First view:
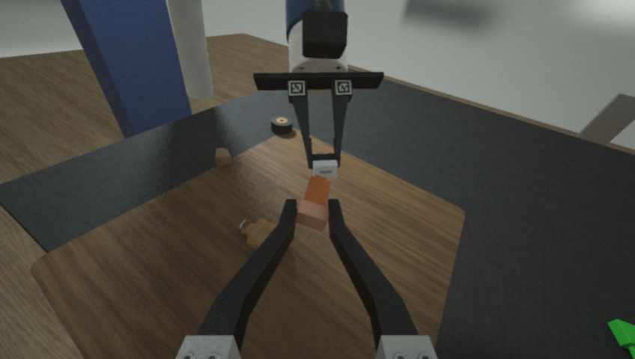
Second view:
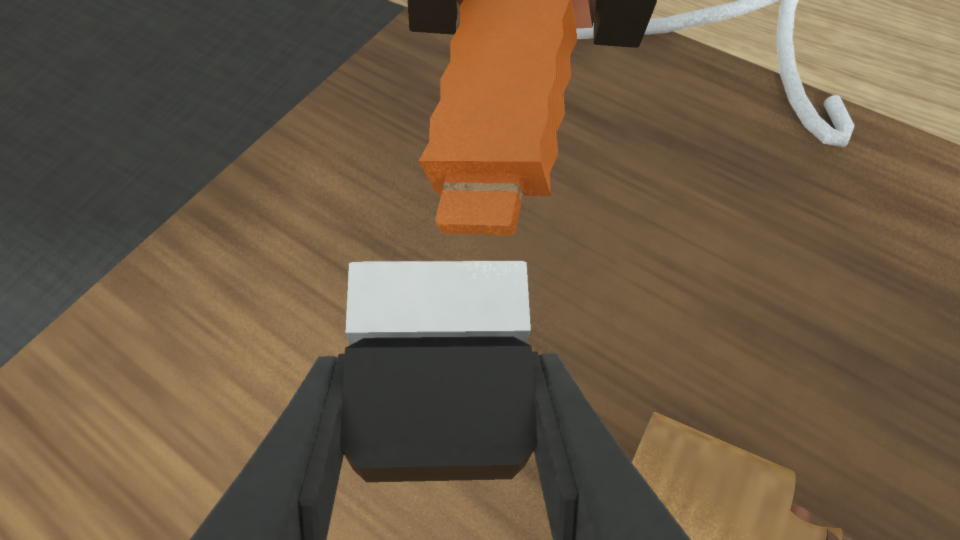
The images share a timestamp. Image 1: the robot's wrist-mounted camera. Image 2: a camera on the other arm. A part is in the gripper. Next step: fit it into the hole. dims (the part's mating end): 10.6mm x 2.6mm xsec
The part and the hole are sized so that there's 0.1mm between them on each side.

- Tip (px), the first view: x=320, y=177
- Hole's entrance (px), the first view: x=325, y=172
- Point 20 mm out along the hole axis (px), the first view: x=328, y=185
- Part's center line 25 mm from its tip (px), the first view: x=316, y=195
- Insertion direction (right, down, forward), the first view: [-0.07, -0.56, 0.82]
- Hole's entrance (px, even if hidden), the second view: x=438, y=282
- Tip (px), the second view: x=474, y=229
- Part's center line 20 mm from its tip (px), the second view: x=500, y=110
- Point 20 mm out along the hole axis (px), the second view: x=437, y=151
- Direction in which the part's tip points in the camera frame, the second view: [-0.18, 0.88, -0.43]
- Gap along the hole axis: 7.7 mm
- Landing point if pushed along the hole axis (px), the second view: x=475, y=282
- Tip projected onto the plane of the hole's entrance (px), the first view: x=320, y=172

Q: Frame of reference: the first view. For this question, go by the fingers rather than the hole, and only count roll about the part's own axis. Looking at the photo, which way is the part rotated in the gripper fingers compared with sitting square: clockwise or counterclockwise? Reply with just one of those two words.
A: clockwise

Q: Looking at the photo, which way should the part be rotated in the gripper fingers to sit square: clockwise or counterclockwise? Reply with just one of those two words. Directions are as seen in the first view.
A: counterclockwise

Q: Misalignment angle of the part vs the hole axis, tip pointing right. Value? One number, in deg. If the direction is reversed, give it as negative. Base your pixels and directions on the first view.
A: 12

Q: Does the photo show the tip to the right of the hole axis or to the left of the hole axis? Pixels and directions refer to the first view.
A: Left

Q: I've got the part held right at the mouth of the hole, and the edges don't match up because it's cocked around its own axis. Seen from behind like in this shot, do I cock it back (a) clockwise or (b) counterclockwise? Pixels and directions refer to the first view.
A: b

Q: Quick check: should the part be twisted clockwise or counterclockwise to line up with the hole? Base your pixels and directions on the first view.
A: counterclockwise

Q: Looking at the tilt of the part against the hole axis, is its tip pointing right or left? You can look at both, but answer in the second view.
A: Left

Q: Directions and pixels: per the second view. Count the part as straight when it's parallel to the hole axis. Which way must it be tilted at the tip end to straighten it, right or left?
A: right

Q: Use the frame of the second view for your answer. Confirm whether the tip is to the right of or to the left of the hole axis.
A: Right

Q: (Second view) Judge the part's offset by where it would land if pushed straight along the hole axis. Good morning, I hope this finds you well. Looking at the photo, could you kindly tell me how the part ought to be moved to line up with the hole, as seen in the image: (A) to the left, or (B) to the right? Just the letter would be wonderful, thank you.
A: A
